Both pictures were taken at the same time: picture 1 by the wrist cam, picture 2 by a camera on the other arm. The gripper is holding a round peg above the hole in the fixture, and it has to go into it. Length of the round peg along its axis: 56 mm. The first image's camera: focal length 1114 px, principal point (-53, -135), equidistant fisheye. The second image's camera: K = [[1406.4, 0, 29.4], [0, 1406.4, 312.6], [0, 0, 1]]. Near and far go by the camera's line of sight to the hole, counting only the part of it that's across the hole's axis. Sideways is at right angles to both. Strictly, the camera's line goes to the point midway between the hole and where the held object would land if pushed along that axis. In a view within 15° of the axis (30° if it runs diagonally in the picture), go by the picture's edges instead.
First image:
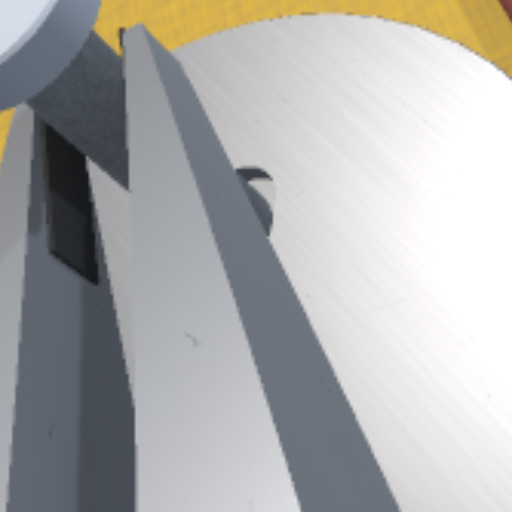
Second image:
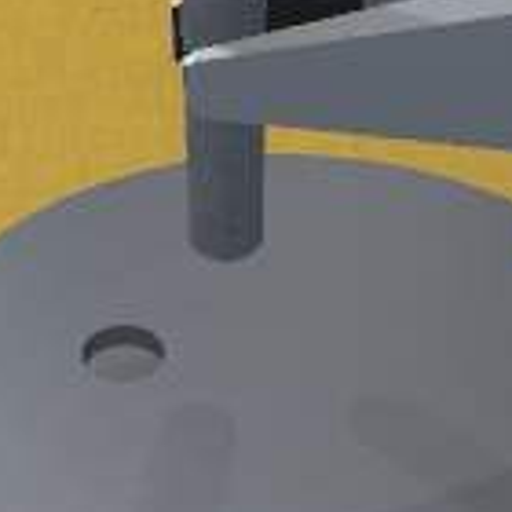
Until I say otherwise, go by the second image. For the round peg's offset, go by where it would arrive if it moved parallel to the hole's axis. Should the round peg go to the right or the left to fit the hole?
It should go to the left.
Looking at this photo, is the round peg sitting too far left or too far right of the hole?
It's sitting too far right.
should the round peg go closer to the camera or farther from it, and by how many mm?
closer to the camera, 7.1 mm
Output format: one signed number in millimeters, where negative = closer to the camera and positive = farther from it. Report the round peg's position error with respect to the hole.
7.1
